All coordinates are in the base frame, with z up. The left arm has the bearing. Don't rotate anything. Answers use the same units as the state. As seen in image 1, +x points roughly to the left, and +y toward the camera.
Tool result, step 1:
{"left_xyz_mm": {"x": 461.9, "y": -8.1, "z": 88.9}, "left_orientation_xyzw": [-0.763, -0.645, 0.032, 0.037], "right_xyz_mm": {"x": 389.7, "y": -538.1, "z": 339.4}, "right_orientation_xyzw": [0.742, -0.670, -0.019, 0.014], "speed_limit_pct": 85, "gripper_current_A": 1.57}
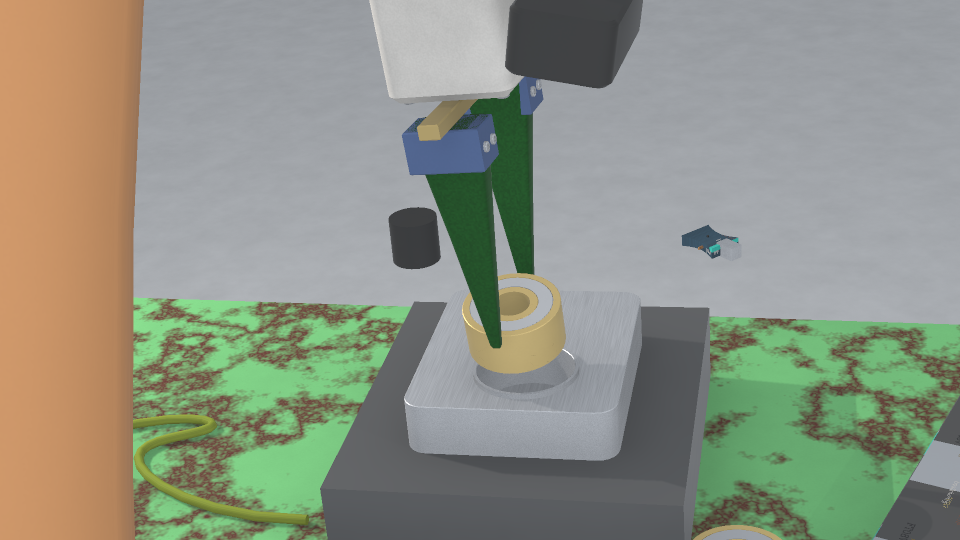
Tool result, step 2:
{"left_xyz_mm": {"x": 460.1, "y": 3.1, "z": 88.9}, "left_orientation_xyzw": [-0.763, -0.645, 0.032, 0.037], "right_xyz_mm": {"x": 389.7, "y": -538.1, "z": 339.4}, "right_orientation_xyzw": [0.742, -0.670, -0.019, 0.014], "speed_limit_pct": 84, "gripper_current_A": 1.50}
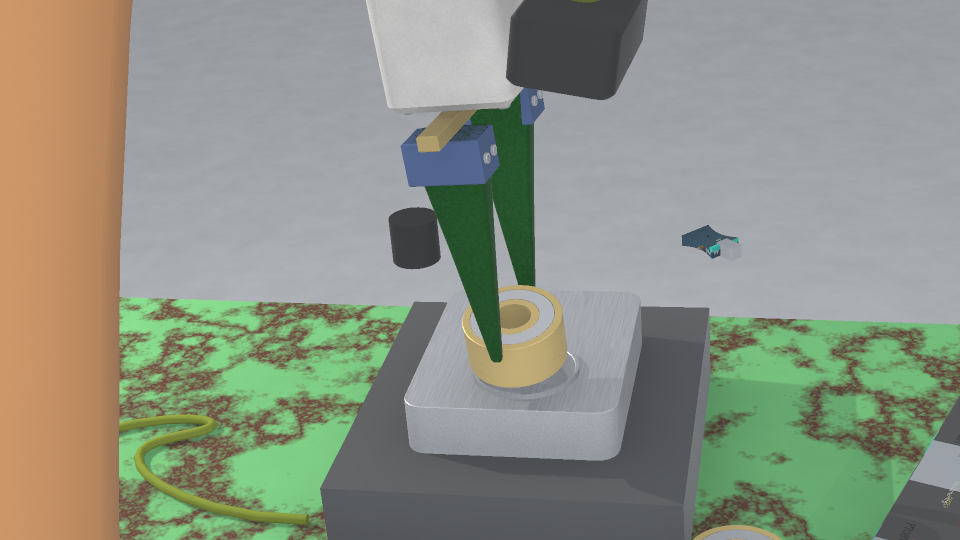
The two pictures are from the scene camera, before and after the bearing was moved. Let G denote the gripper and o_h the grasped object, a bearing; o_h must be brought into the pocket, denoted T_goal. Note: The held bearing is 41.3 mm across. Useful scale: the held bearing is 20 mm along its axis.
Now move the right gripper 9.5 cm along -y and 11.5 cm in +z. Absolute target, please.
{"x": 389.7, "y": -633.1, "z": 454.4}
